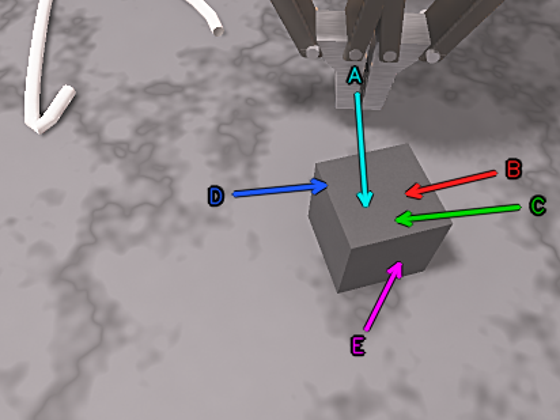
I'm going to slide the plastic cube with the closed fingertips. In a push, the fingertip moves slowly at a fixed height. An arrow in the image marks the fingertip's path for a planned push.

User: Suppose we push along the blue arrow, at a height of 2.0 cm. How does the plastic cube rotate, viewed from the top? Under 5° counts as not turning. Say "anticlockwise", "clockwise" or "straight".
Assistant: clockwise
